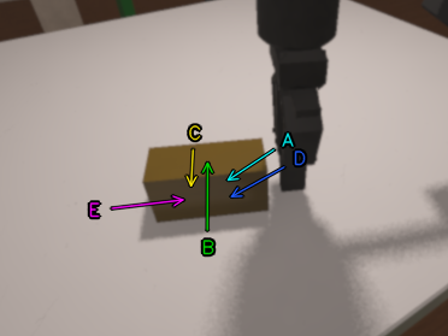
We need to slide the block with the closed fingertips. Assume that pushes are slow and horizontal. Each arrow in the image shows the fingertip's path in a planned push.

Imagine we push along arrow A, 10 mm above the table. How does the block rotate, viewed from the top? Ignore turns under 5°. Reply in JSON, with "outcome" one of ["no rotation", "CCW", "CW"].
{"outcome": "CW"}
